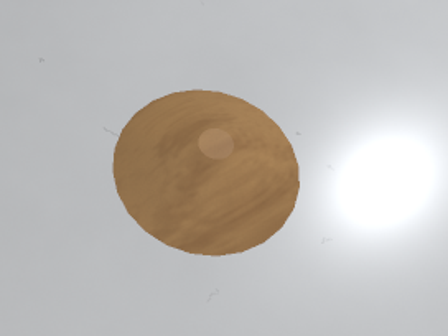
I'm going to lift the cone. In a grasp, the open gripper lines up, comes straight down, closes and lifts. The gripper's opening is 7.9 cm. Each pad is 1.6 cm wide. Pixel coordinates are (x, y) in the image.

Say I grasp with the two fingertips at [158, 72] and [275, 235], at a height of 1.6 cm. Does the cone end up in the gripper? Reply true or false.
false
